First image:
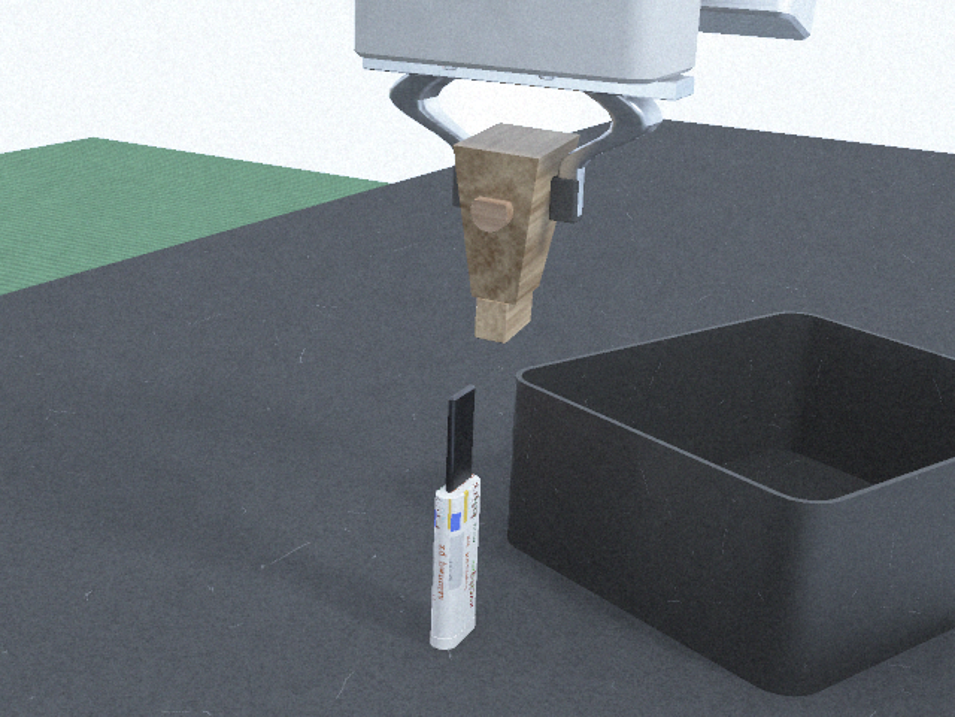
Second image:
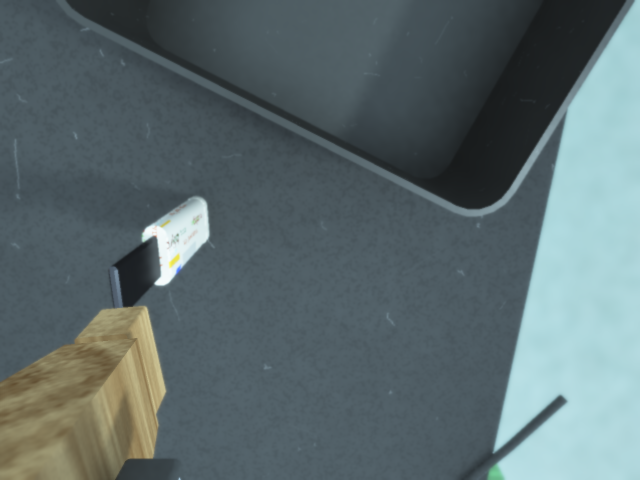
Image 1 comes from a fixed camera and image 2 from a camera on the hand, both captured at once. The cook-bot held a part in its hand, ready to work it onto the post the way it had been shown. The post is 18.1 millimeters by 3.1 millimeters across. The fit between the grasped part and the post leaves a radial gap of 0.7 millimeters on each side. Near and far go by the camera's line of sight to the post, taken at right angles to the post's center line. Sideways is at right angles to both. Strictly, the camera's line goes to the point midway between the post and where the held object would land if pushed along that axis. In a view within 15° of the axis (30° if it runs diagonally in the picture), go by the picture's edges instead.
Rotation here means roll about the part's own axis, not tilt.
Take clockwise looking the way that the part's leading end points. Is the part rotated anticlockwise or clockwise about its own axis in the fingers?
anticlockwise

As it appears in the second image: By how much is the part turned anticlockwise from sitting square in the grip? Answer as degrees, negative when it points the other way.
+4
